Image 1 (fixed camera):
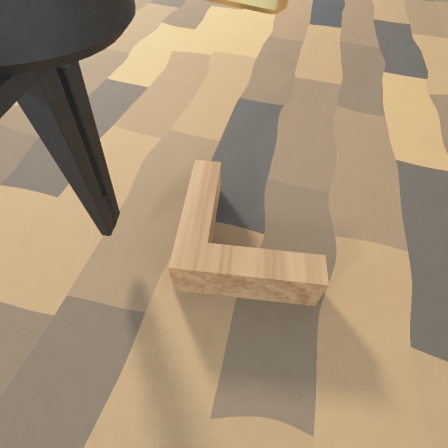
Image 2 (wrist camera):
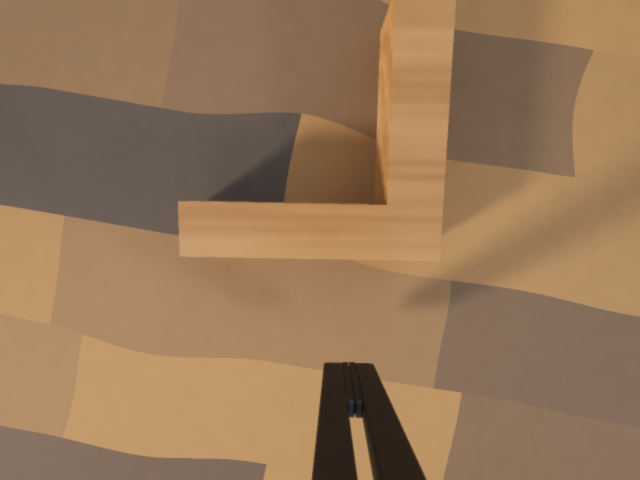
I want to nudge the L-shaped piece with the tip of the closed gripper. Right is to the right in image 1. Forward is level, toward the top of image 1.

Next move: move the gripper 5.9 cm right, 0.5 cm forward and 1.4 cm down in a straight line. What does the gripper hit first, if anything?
The L-shaped piece
